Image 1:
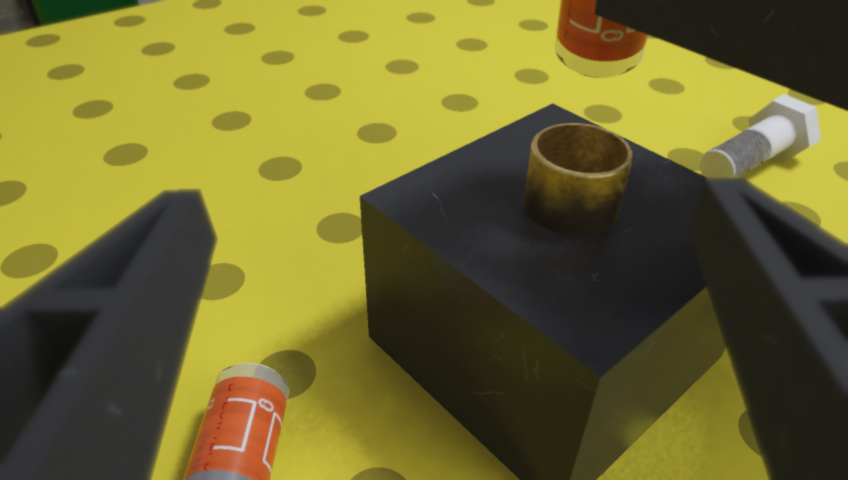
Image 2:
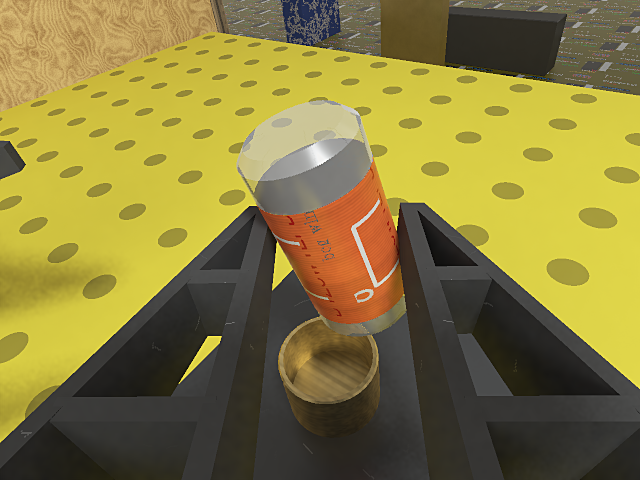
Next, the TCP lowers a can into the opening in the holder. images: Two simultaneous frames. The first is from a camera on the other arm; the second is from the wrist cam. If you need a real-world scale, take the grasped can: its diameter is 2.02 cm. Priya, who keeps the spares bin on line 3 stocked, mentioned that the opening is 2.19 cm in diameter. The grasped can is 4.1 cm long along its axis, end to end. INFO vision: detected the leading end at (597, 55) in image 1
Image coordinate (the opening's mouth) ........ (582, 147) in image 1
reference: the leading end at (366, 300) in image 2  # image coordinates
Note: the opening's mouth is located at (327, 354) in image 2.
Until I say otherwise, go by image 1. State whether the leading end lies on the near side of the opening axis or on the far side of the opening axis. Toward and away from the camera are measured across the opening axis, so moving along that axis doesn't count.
far side

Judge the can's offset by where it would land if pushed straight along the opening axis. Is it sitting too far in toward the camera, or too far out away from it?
Too far out away from it

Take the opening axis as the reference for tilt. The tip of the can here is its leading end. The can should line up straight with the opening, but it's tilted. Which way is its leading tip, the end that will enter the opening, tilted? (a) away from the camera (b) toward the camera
a
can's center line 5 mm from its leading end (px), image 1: (600, 37)
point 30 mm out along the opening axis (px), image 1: (605, 27)
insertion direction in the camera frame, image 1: [-0.01, 0.76, 0.65]
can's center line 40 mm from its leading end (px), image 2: (295, 136)
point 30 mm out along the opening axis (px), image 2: (311, 268)
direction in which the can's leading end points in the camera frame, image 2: [0.34, 0.71, 0.62]
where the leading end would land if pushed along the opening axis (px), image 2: (370, 352)
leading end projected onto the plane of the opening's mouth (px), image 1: (583, 126)

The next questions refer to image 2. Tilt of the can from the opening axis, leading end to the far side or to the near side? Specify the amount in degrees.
near side, 1°
